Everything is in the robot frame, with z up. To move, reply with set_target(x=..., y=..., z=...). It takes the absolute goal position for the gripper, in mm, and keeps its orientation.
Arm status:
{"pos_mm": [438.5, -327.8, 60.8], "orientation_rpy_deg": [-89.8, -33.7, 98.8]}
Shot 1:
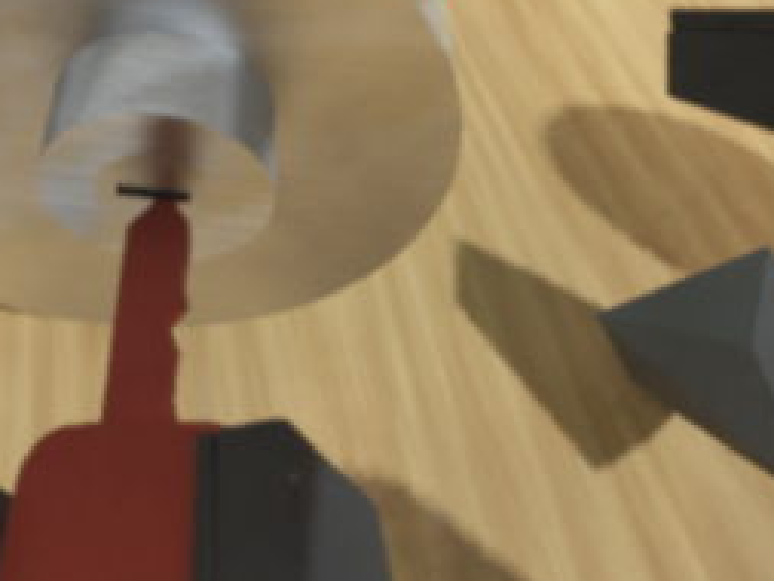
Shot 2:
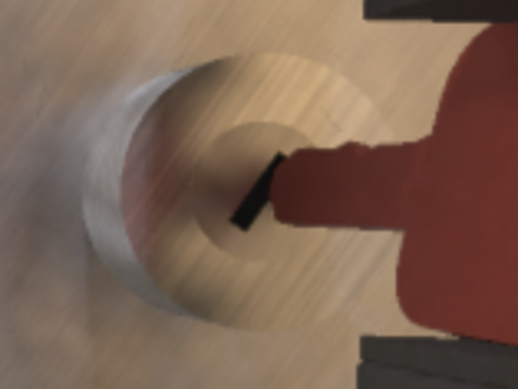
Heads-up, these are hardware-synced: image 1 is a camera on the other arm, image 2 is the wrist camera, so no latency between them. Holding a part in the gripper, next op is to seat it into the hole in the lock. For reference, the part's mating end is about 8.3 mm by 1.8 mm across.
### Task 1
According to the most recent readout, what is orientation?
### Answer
[-89.8, -33.7, 98.8]
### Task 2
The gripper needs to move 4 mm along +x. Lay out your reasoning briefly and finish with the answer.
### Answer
Now at [438.5, -327.8, 60.8]
Move by [4.0, 0.0, 0.0]
x: 438.5 + 4.0 = 442.5
y: -327.8 + 0.0 = -327.8
z: 60.8 + 0.0 = 60.8
So: set_target(x=442.5, y=-327.8, z=60.8)
